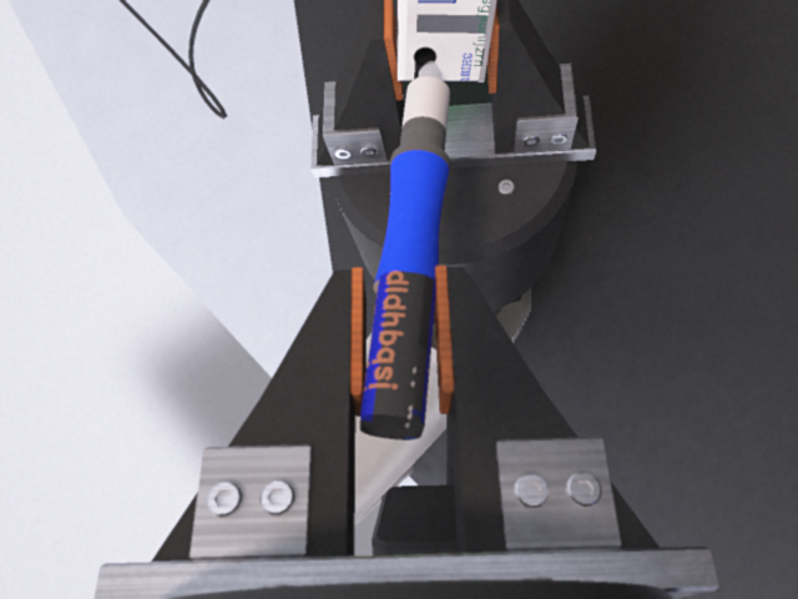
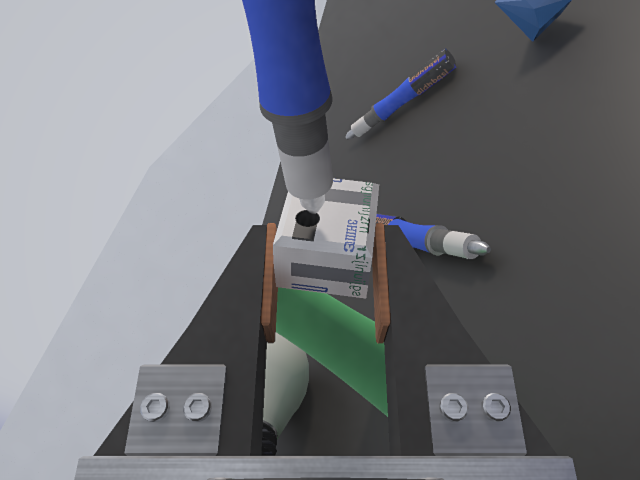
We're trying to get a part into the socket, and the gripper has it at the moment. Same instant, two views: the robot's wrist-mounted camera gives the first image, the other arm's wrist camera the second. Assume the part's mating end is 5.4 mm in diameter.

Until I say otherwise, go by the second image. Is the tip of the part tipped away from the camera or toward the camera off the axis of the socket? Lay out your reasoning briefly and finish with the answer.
Tip at (314, 209)
30 mm back along its center line: (295, 97)
If it were straight, that would be at (317, 86)
The difference has a component of 9.4 px toward the camera
At about 2.92 px/mm, that's 9.4 / 2.92 = 3.2 mm
Its rear end leans asin(3.2 / 30) = 6° that way, so its tip points away from the camera
So: away

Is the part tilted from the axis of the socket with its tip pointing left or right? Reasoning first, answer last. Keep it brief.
Tip at (314, 209)
30 mm back along its center line: (295, 97)
If it were straight, that would be at (317, 86)
The difference has a component of 21.7 px left
At about 5.61 px/mm, that's 21.7 / 5.61 = 3.9 mm
Its rear end leans asin(3.9 / 30) = 7° that way, so its tip points right
So: right

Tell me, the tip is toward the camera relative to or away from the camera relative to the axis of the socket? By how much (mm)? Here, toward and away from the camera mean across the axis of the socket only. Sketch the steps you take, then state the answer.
The second image: tip at (314, 209), socket at (307, 218)
The first image: tip at (431, 65), socket at (425, 57)
Let g be the gap along the axis, d the offset away from the second image's camera, and s the offset to the right in the second image
s ≈ 1.4 mm
In the second image it looks 1.9 mm out along the axis: 0.73 g + 0.69 d - 0.01 s = 1.9
In the first image it looks 1.9 mm out along the axis: 0.59 g - 0.81 d - 0.03 s = 1.9
Solving: g = 2.9 mm, d = -0.3 mm
So: toward, 0.3 mm
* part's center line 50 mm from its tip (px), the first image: (411, 244)
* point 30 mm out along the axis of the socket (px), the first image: (429, 144)
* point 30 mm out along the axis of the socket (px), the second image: (309, 100)
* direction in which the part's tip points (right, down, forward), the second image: [0.09, 0.61, 0.78]
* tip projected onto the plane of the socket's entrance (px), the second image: (313, 219)
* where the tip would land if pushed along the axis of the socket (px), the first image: (431, 57)
